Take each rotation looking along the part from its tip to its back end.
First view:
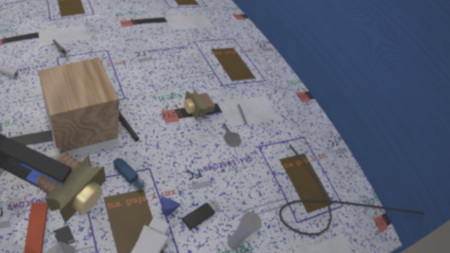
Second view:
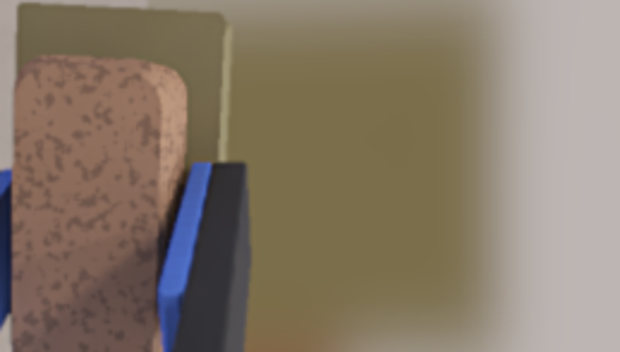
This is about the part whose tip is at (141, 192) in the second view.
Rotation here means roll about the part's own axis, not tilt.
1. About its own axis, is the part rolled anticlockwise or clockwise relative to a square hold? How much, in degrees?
anticlockwise, 5°
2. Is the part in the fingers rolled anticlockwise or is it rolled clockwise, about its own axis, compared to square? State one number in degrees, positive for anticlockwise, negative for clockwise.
5
